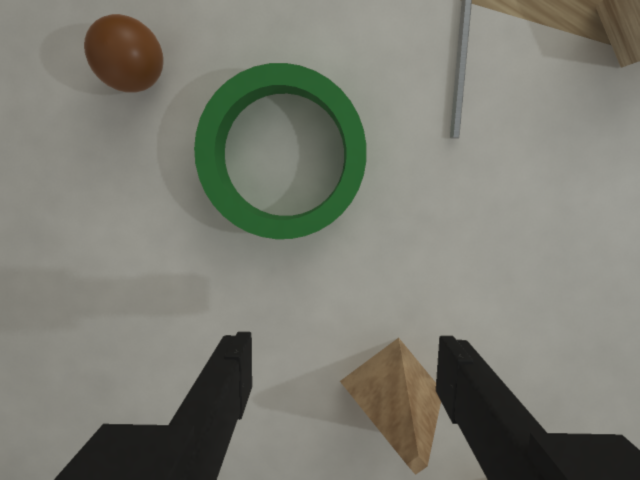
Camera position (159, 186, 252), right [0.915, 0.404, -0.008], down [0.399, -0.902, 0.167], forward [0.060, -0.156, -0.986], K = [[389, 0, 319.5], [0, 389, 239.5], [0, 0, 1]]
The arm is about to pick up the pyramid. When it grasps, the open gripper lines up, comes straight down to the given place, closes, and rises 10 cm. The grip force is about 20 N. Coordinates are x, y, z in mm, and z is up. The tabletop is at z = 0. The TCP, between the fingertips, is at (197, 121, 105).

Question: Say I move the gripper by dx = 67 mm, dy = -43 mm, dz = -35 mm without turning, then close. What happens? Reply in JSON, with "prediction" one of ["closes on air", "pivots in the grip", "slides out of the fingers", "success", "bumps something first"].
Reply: {"prediction": "success"}

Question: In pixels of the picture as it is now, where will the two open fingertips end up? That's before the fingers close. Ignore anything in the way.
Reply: (351, 446) and (494, 449)

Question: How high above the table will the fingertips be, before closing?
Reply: 69 mm
